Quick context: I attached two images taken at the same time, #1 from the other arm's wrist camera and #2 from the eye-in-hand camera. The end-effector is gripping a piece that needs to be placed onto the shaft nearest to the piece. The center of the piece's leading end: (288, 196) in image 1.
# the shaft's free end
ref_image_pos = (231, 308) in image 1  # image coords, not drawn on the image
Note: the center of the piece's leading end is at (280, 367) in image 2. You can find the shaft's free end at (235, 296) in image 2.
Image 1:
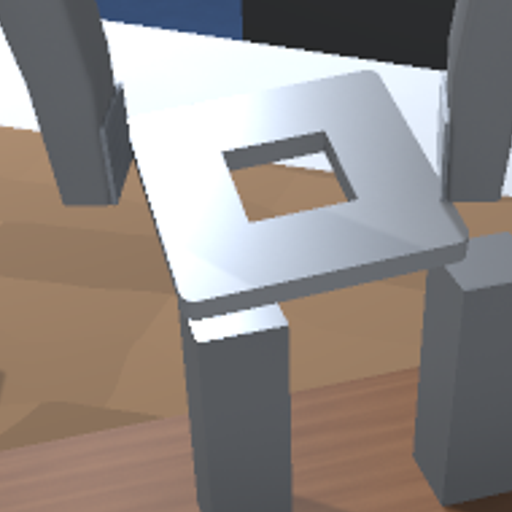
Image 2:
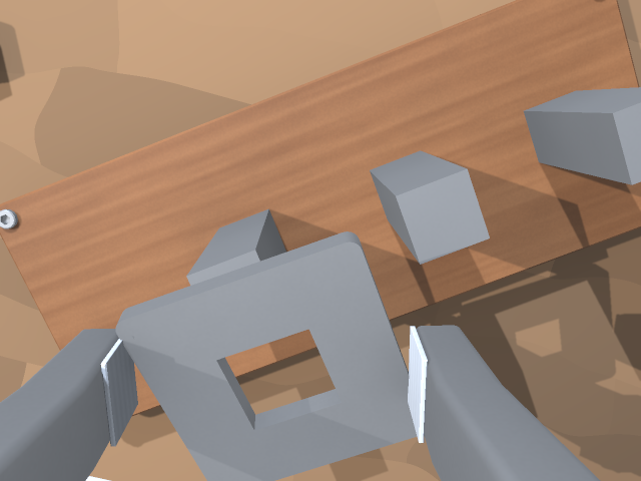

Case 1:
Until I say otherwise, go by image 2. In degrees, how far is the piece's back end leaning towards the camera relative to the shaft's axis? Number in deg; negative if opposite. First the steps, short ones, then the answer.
If it were straight, the piece would be seen about 24° from end-on
It's seen about 37° from end-on
Its back end leans 37 - 24 = 13° further from the camera, so its leading end points nearer to the camera
Final answer: -13

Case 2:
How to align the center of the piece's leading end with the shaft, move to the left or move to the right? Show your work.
Leading end at (280, 367), shaft at (235, 296)
Gap along the axis ≈ 28.9 mm
Pushed straight on, it lands at (284, 319)
Its miss has a component of 53.5 px to the right
Scale that way ≈ 3.95 px/mm
Offset = 53.5 / 3.95 = 13.5 mm
Final answer: Left

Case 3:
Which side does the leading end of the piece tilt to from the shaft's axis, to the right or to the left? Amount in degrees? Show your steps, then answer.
Leading end at (280, 367)
10 mm back along its center line: (280, 398)
If it were straight, that would be at (278, 388)
The difference has a component of 3.8 px to the right
At about 5.15 px/mm, that's 3.8 / 5.15 = 0.7 mm
Its back end leans asin(0.7 / 10) = 4° that way, so its leading end points to the left
Final answer: 4 deg left

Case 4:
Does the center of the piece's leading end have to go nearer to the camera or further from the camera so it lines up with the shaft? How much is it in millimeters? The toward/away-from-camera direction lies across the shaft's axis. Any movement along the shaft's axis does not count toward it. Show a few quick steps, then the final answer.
Image 2: leading end at (280, 367), shaft at (235, 296)
Image 1: leading end at (288, 196), shaft at (231, 308)
Let g be the gap along the axis, d the offset away from image 2's camera, and s the offset to the right in image 2
s ≈ 13.5 mm
In image 2 it looks 10.8 mm out along the axis: 0.32 g + 0.94 d - 0.13 s = 10.8
In image 1 it looks 19.3 mm out along the axis: 0.83 g - 0.53 d - 0.2 s = 19.3
Solving: g = 28.8 mm, d = 3.6 mm
Final answer: 3.6 mm nearer

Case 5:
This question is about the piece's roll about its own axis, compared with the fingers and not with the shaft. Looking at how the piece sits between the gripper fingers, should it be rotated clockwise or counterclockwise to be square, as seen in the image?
Clockwise

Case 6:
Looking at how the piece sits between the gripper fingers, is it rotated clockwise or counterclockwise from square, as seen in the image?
Counterclockwise
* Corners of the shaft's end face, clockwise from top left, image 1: (176, 291), (263, 276), (288, 324), (197, 342)
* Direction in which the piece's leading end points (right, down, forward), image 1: [0.04, 0.61, 0.79]
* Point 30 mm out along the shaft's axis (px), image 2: (219, 340)
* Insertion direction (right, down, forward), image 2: [-0.03, -0.22, 0.98]
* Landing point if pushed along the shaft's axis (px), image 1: (290, 328)

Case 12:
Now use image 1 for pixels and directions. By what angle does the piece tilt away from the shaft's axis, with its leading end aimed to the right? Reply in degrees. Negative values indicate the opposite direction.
0
